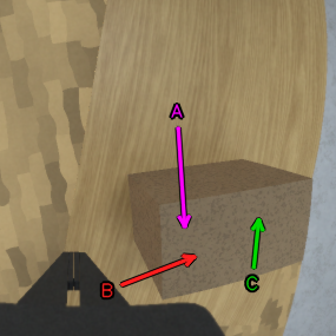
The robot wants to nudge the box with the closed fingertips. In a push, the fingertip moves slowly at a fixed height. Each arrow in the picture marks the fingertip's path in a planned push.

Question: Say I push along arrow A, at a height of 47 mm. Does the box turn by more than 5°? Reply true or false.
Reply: true
